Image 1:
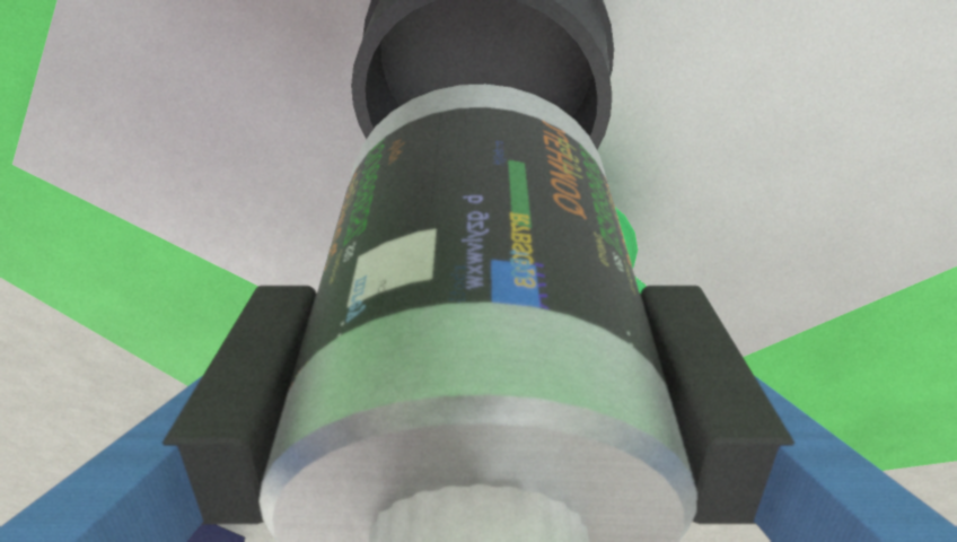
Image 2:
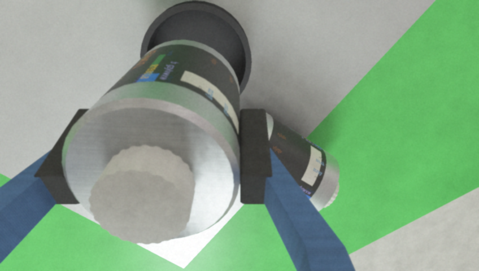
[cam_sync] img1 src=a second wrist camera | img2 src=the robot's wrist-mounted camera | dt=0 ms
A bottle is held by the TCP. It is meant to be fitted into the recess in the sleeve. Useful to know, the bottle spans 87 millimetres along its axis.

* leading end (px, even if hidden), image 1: [478, 199]
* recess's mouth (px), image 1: [480, 110]
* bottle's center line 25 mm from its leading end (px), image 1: [478, 276]
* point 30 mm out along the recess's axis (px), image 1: [470, 180]
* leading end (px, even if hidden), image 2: [187, 92]
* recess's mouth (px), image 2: [196, 63]
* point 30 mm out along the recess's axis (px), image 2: [194, 71]
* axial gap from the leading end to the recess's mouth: 45.6 mm
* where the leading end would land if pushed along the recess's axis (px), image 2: [192, 75]
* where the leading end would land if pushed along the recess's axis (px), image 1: [492, 86]

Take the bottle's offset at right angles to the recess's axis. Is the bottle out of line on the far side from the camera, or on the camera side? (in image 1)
On the camera side, 8.2 mm.

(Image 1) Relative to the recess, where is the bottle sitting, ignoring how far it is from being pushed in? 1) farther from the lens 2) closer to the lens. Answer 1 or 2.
2

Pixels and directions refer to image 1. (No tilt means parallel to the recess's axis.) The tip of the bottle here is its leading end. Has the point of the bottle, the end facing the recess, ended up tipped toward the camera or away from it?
Away from it

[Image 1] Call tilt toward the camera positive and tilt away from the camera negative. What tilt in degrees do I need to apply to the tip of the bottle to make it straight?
+7.6°

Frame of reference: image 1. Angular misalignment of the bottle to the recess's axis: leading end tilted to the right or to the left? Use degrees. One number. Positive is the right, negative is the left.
-4.0
